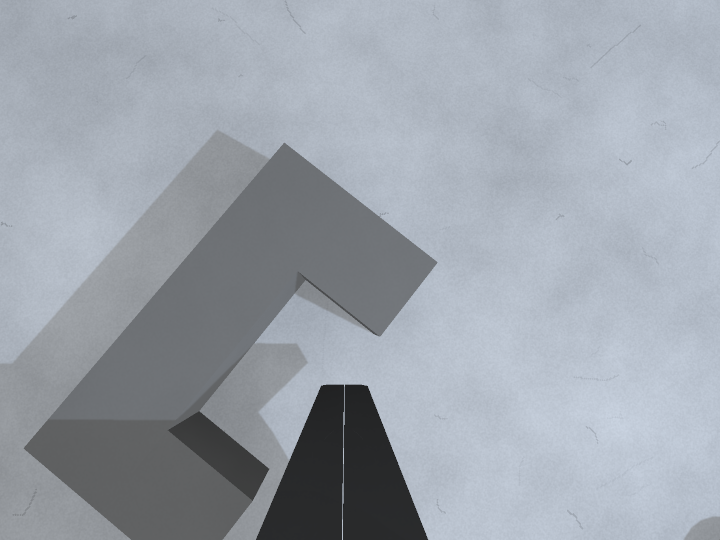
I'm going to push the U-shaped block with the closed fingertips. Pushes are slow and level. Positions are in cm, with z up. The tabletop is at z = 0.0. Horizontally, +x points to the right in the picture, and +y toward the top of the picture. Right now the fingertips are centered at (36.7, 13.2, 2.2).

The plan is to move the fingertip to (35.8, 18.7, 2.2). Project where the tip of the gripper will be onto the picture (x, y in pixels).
(315, 214)

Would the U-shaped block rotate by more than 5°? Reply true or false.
true

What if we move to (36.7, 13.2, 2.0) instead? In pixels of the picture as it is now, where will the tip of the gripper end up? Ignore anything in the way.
(344, 388)
